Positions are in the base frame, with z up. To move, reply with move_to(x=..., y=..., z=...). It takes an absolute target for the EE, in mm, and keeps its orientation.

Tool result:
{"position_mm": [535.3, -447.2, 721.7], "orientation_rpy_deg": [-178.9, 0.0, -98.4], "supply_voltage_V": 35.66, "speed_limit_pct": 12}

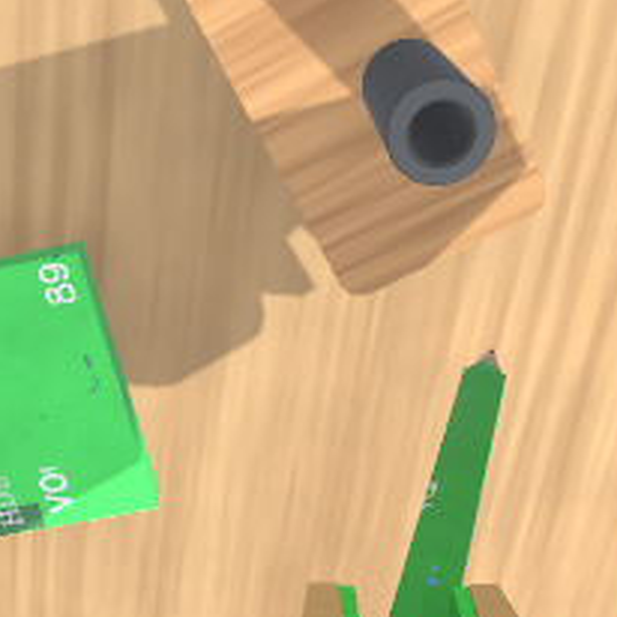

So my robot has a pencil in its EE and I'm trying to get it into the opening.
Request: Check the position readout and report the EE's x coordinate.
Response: 535.3 mm
